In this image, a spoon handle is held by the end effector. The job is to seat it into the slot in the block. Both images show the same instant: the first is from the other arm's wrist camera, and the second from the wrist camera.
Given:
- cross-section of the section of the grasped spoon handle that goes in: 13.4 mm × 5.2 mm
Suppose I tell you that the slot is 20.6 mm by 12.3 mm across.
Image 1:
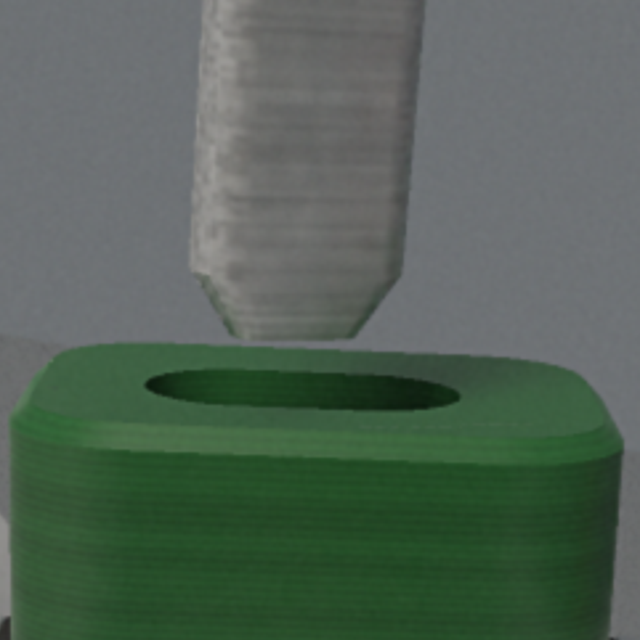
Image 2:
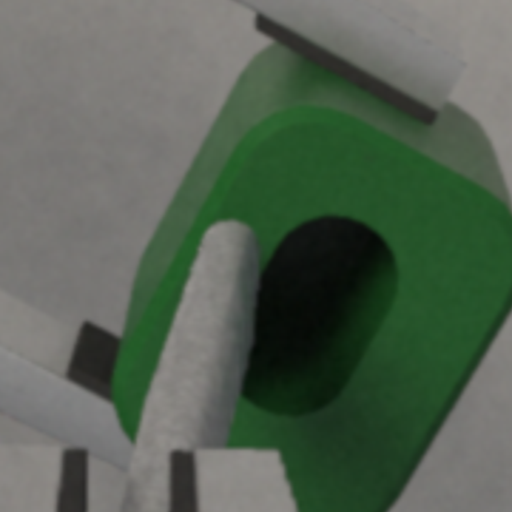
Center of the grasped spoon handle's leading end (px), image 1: x=292, y=334
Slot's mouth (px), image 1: x=303, y=389
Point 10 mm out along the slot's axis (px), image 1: x=307, y=234
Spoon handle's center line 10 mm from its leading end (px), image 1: x=304, y=168
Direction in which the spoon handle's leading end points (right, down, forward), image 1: [-0.09, 0.92, 0.37]
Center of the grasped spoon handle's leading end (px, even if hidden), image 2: x=230, y=281
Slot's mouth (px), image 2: x=311, y=317
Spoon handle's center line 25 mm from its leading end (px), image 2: x=205, y=365
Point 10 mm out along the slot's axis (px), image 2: x=312, y=347
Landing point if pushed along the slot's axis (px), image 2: x=232, y=267
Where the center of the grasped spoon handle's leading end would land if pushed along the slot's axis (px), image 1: x=290, y=416
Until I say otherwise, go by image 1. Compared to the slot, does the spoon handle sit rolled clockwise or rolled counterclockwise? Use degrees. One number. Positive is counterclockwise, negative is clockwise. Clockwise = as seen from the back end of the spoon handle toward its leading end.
+24
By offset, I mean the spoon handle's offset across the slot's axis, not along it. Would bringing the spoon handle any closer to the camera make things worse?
Yes
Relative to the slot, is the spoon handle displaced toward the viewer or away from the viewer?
Toward the viewer
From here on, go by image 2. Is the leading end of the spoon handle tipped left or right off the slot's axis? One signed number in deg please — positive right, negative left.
+4
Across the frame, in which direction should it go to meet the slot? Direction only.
right
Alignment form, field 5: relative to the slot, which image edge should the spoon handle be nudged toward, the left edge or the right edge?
Right edge
